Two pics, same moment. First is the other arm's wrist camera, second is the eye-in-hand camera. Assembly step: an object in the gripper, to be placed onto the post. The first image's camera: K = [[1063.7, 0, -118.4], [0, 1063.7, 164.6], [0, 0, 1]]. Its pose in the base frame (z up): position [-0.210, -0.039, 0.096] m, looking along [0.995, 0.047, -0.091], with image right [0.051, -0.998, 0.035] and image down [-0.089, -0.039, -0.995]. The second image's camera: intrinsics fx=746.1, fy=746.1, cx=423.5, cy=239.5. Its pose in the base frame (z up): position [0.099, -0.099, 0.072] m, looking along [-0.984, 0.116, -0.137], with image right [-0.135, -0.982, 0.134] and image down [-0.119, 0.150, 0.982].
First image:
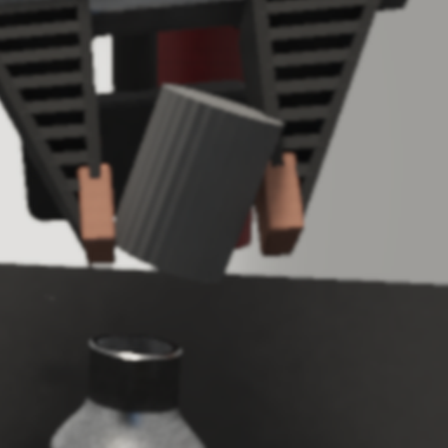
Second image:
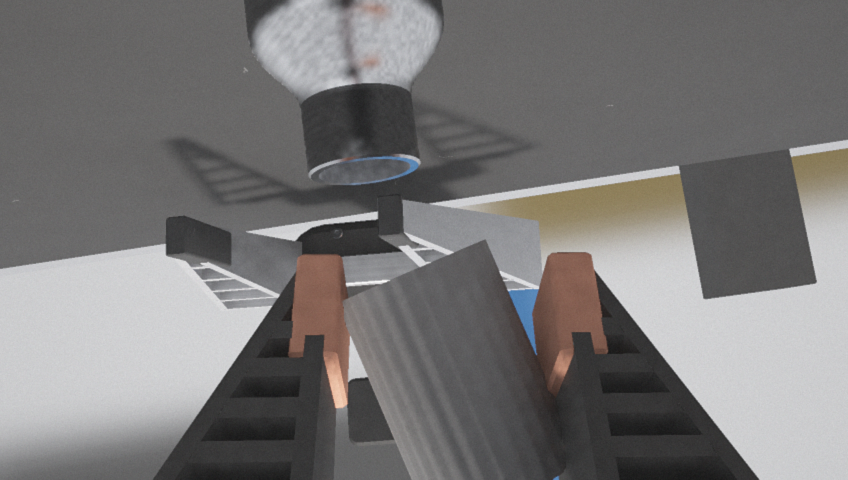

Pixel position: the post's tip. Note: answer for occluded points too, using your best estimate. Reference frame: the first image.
[135, 344]

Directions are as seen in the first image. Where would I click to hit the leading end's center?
[165, 257]

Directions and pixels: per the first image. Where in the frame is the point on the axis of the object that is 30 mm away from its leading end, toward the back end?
[220, 111]

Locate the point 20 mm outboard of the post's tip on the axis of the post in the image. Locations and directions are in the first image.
[141, 241]

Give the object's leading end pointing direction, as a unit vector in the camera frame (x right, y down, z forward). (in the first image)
[-0.28, 0.93, 0.22]

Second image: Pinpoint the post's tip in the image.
[365, 171]

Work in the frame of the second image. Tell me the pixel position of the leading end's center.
[411, 271]

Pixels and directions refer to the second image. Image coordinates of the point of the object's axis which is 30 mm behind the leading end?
[496, 469]

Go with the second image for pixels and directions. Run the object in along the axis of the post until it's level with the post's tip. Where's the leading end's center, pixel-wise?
[396, 159]

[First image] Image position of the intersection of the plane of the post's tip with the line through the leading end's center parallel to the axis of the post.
[160, 340]

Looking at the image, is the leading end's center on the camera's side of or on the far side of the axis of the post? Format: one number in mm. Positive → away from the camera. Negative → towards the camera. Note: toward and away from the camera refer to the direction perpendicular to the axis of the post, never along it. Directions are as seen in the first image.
5.4

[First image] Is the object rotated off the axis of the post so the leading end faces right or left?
Left

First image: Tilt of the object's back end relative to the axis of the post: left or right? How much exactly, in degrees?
Right, 16.1 degrees

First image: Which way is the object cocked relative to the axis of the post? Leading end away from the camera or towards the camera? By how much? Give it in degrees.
Away, 4.1 degrees

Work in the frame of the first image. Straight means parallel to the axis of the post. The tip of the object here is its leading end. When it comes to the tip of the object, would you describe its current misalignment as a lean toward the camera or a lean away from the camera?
Away
